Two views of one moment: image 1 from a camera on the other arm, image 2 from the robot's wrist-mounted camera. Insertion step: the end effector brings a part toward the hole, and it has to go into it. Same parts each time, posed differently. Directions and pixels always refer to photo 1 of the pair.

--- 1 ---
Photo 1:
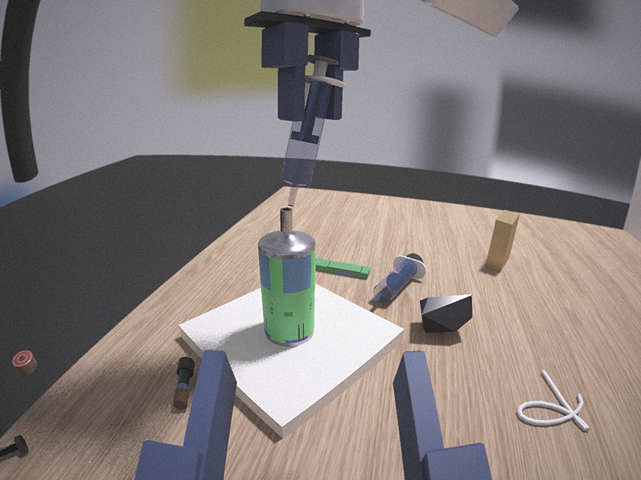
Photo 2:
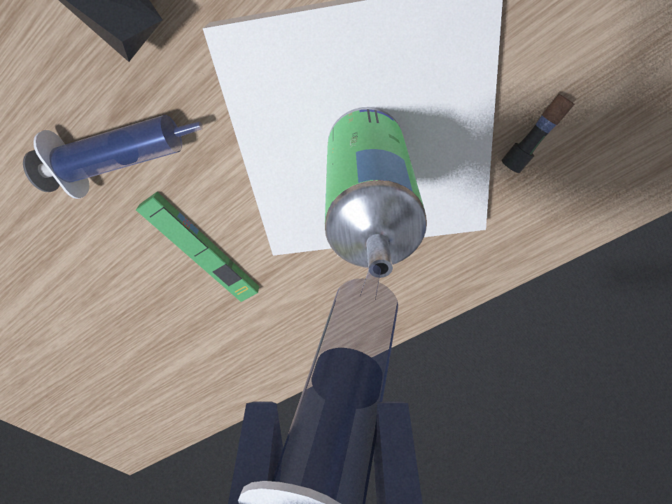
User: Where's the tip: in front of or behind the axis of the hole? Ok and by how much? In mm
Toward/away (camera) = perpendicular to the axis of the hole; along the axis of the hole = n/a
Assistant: 0.5 mm in front

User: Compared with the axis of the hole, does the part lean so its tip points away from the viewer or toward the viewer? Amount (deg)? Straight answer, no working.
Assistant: 6° toward

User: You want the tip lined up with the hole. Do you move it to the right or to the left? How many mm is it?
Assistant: 3.4 mm left

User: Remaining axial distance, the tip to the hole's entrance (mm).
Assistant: 3.1 mm

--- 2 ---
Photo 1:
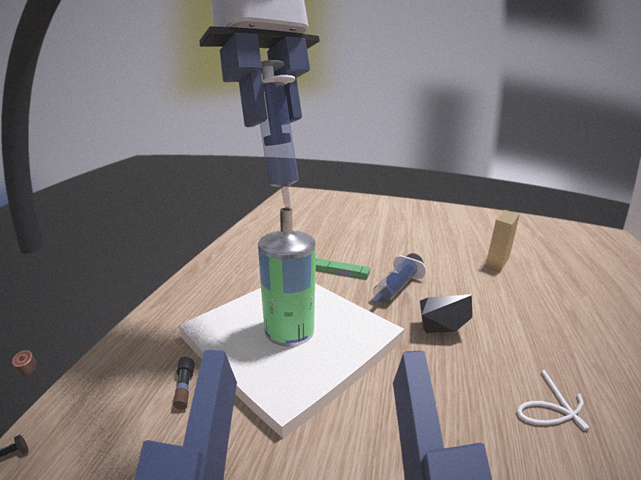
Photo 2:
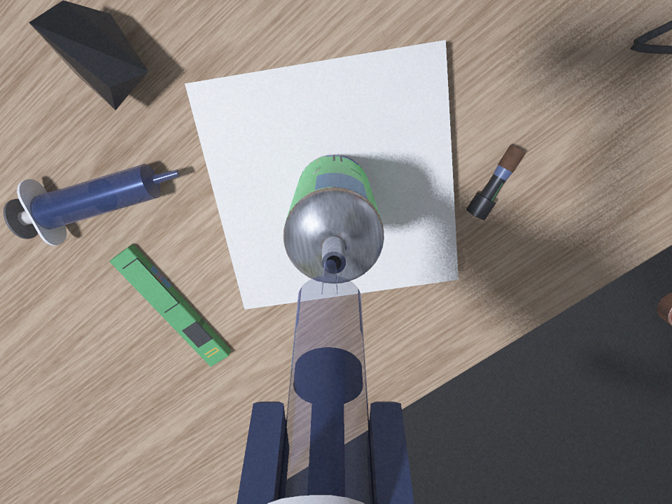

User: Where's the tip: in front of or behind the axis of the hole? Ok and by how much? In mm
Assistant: 0.8 mm behind

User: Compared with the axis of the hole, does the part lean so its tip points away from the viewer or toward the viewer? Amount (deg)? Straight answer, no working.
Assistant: 14° toward

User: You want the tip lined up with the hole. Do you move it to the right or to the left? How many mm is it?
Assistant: 1.2 mm left

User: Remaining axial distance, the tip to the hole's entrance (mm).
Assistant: 1.3 mm

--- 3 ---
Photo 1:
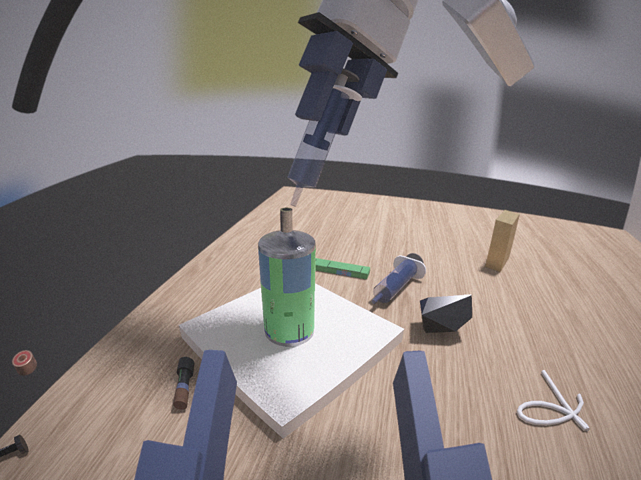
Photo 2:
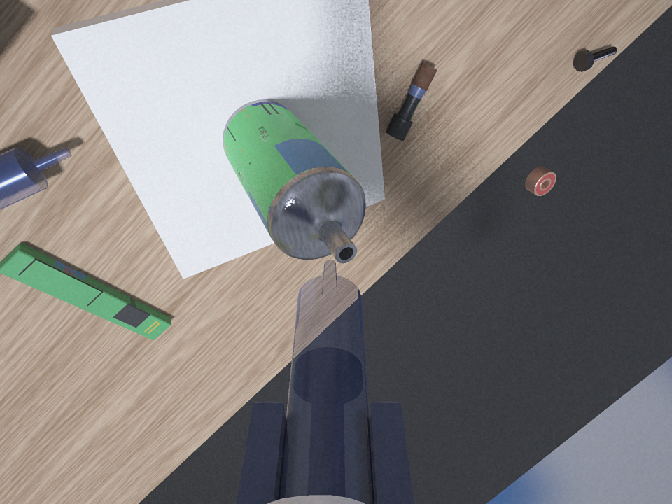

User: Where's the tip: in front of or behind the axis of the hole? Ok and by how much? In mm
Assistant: 5.6 mm behind

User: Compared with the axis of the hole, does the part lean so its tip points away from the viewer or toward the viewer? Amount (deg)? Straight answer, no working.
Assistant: 13° toward

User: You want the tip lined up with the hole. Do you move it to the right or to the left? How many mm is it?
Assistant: 5.1 mm left

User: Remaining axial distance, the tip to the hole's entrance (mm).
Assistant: 1.1 mm
